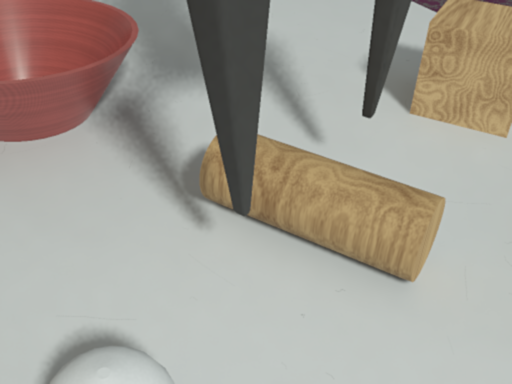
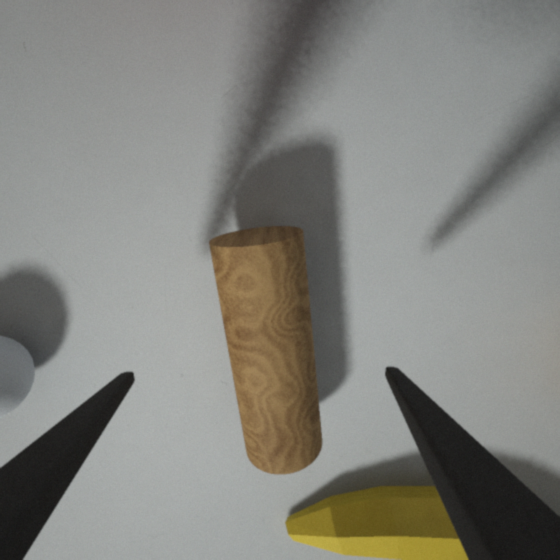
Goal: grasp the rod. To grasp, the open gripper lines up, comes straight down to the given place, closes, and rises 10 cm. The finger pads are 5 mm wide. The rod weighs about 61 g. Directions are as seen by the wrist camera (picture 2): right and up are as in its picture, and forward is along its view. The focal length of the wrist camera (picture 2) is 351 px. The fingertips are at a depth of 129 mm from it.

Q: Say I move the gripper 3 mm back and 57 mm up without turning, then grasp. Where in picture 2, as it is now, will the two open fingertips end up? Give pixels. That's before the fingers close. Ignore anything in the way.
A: (130, 220) and (385, 214)

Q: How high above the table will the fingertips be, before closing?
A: 24 mm

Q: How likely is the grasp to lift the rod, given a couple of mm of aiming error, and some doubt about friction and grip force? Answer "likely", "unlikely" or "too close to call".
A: unlikely

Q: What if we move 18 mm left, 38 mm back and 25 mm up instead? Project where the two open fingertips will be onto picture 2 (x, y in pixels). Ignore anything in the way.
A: (6, 319) and (360, 311)

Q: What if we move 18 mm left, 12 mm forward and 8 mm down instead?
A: (102, 388) and (331, 384)

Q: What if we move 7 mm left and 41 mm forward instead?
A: (155, 353) and (344, 349)

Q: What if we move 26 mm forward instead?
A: (158, 360) and (367, 356)

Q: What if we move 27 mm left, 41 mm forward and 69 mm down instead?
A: (113, 495) and (304, 492)

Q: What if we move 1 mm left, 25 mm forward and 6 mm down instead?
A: (154, 374) and (365, 370)

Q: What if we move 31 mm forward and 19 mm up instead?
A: (162, 316) and (364, 312)
